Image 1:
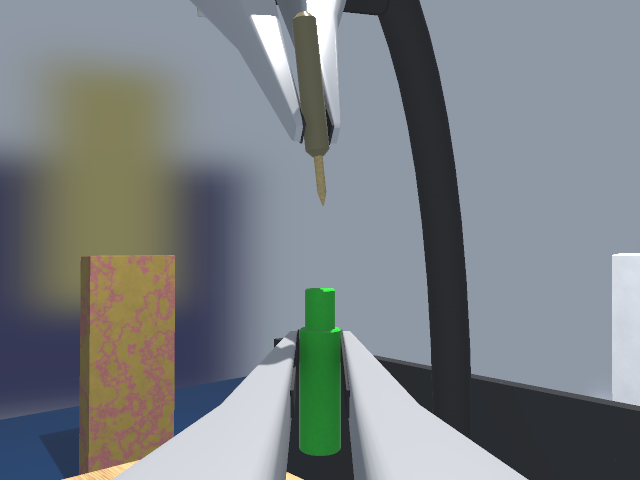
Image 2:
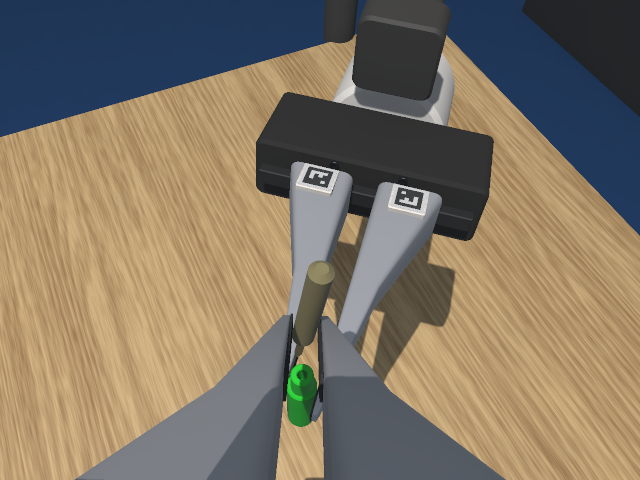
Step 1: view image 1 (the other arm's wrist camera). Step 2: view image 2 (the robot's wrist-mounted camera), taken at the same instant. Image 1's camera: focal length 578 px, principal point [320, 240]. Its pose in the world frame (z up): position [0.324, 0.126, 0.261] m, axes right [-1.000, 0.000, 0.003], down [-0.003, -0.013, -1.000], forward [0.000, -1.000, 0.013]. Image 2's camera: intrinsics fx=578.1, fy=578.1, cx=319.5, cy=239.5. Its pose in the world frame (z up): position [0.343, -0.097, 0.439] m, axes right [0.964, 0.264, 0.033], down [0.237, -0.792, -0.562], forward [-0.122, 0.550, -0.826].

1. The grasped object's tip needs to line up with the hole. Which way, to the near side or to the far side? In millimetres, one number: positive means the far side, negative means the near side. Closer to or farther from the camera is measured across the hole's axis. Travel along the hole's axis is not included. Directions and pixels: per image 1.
-3.3

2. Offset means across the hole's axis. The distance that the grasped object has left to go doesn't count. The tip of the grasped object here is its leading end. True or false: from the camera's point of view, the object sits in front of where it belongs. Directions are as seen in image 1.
False

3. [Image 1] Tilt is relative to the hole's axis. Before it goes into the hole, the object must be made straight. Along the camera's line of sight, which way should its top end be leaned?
Away from the camera

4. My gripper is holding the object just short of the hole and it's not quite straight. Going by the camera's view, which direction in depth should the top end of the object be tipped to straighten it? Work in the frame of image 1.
Away from the camera

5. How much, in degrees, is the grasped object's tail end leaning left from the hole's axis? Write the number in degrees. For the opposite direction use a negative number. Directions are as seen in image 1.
6

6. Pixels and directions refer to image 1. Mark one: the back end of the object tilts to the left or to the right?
left
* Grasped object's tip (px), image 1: [323, 205]
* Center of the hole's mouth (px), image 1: [319, 288]
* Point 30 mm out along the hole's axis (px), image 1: [319, 175]
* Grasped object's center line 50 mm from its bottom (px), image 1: [304, 21]
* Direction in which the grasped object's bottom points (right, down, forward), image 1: [0.10, 0.99, 0.02]
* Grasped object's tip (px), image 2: [297, 356]
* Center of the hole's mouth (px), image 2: [302, 374]
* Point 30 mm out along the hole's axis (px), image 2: [303, 337]
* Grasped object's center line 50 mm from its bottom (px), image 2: [321, 272]
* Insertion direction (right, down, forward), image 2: [-0.04, 0.56, 0.83]
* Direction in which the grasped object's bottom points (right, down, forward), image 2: [-0.14, 0.56, 0.82]
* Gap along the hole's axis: 22.2 mm
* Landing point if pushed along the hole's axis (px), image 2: [296, 382]
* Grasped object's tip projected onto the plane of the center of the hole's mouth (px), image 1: [323, 288]

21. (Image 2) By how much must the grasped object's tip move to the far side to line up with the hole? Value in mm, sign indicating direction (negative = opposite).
2.9

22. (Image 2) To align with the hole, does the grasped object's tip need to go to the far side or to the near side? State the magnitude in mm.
Far side, 2.9 mm
